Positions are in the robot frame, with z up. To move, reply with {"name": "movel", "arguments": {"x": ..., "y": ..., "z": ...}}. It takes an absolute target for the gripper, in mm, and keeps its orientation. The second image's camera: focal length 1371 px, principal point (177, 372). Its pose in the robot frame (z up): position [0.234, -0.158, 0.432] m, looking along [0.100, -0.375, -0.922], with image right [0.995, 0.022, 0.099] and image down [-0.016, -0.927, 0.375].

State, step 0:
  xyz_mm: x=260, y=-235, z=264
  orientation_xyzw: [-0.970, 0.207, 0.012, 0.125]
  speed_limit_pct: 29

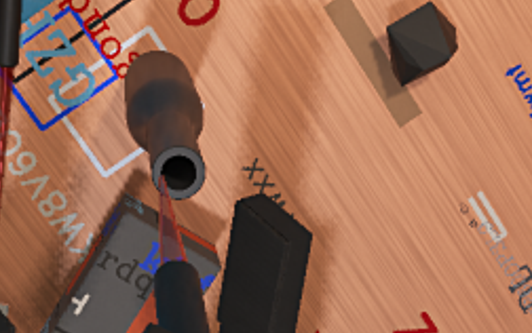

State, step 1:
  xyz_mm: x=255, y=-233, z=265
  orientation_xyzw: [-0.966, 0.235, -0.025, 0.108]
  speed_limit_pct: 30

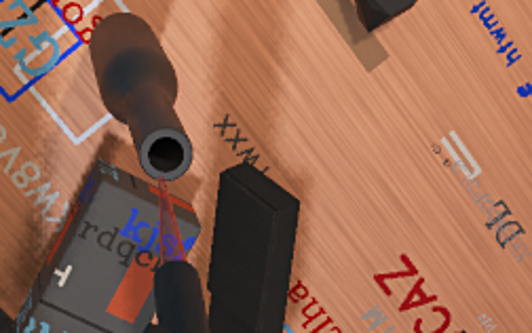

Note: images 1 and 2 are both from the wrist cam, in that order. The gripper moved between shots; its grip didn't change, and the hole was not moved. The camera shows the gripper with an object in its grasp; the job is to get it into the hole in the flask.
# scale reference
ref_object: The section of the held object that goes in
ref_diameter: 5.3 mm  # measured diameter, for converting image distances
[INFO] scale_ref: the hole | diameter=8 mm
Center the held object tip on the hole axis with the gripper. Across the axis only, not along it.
{"name": "movel", "arguments": {"x": 259, "y": -235, "z": 265}}

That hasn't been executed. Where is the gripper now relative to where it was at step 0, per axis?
x=-5, y=2, z=1

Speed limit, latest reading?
30%
